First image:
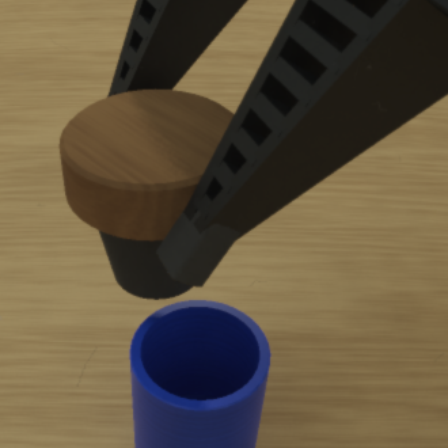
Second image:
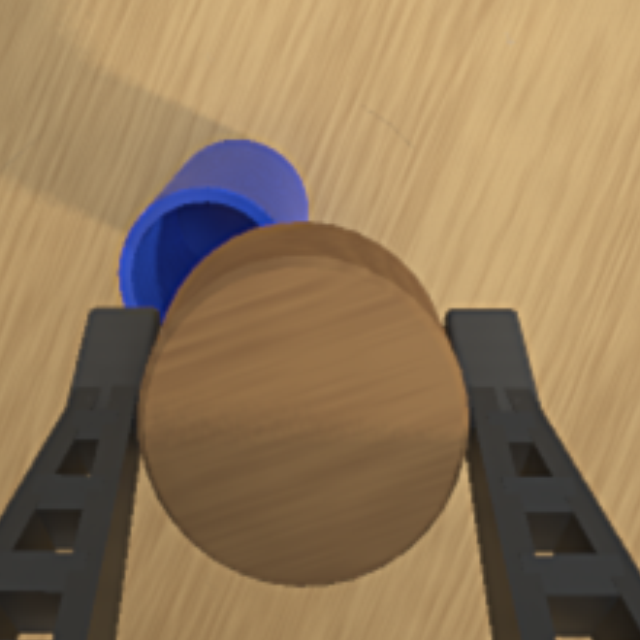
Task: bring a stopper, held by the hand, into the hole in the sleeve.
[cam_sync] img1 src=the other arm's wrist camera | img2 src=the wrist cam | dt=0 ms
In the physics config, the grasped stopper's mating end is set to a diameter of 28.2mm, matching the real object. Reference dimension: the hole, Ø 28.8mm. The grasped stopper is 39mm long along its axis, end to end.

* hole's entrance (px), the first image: (200, 351)
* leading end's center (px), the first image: (157, 269)
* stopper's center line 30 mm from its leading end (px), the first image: (153, 167)
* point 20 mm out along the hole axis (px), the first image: (203, 294)
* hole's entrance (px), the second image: (206, 278)
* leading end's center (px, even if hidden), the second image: (302, 286)
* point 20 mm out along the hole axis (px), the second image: (182, 328)
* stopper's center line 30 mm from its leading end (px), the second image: (302, 383)
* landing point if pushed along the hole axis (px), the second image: (306, 260)
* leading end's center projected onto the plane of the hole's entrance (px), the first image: (157, 301)
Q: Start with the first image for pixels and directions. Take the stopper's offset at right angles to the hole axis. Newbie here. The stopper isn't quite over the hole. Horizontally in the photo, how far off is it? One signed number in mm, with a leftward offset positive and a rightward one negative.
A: +10.7 mm
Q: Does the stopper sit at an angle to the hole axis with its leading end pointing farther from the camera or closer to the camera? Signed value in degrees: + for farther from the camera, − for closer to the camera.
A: -3
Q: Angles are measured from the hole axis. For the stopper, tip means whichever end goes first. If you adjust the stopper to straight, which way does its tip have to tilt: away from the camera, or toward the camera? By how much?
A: Away from the camera, 3 degrees
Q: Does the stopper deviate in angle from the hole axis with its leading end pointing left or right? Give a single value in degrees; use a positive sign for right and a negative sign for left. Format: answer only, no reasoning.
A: 2
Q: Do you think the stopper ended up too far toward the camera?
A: No
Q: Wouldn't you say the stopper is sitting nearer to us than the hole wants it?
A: No
